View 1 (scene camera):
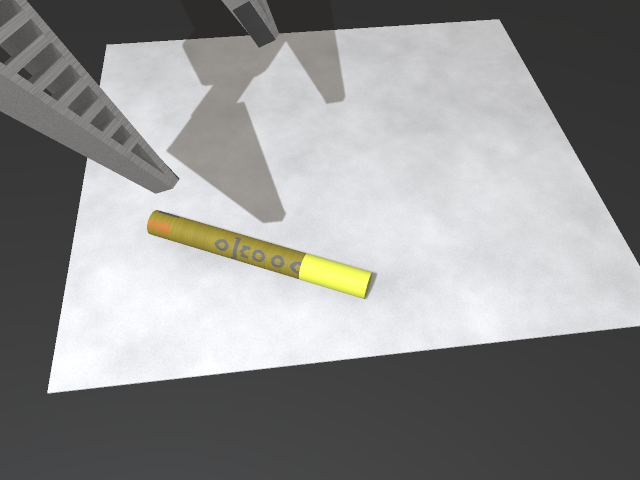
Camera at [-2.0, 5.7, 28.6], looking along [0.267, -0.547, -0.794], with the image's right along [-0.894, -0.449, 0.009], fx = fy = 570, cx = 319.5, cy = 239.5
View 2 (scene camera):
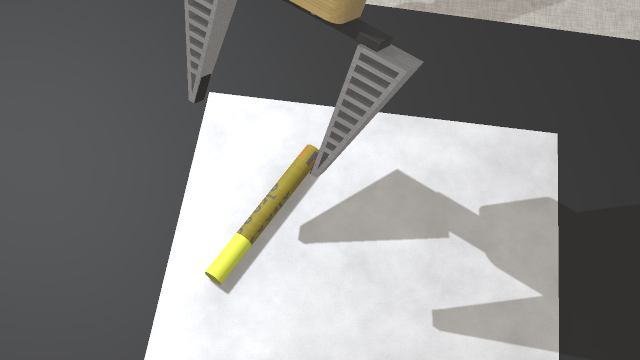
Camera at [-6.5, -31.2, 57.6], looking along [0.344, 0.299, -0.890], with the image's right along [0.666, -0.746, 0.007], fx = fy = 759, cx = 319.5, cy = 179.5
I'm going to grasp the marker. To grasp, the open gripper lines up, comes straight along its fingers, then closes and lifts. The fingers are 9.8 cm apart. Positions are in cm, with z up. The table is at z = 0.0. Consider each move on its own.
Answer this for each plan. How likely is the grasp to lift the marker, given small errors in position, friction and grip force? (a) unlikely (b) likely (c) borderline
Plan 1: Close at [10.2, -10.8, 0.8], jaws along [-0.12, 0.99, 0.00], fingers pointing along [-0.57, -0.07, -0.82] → b
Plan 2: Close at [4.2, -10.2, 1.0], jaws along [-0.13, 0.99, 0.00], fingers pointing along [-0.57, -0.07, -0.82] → b
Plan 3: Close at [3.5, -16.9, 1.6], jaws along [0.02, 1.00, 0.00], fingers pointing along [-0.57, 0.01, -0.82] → a
